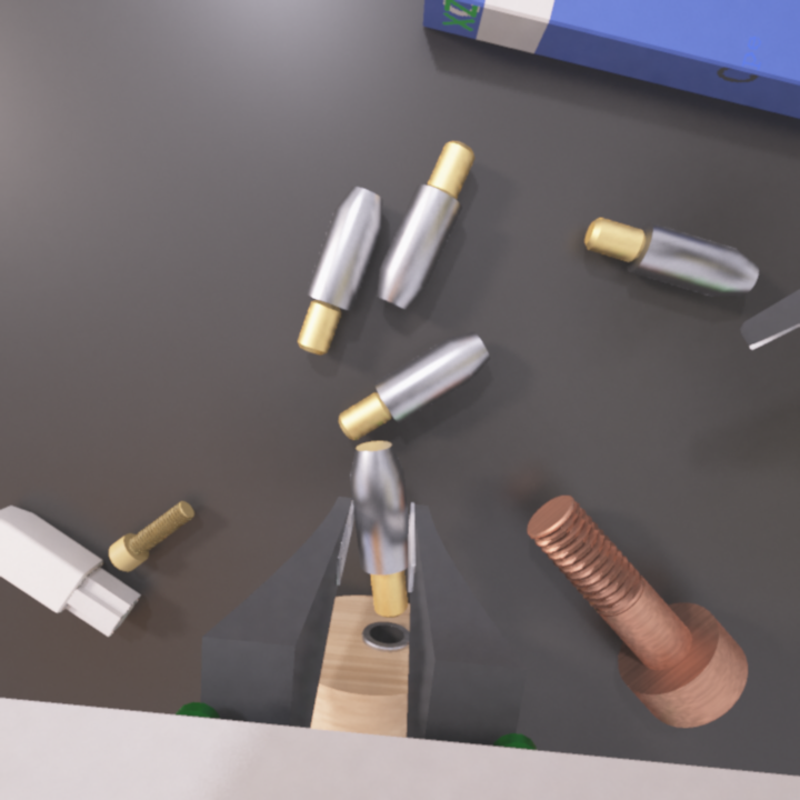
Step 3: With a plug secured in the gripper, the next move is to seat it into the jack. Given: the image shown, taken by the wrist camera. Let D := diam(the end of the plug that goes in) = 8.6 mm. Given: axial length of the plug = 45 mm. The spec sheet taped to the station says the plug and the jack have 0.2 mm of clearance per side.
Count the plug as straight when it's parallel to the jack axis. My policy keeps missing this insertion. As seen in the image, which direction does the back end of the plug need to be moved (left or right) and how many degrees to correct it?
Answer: Right, 11 degrees
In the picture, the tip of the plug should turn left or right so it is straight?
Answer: left
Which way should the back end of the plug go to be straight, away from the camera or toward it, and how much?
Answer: Away from the camera, 5 degrees.
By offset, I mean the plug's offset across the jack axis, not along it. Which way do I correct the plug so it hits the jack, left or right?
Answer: left
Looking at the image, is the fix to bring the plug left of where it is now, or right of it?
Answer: The fix is to bring it left.
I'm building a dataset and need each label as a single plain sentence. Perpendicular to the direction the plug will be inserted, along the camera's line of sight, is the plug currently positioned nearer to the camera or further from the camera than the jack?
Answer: It is positioned further from the camera.
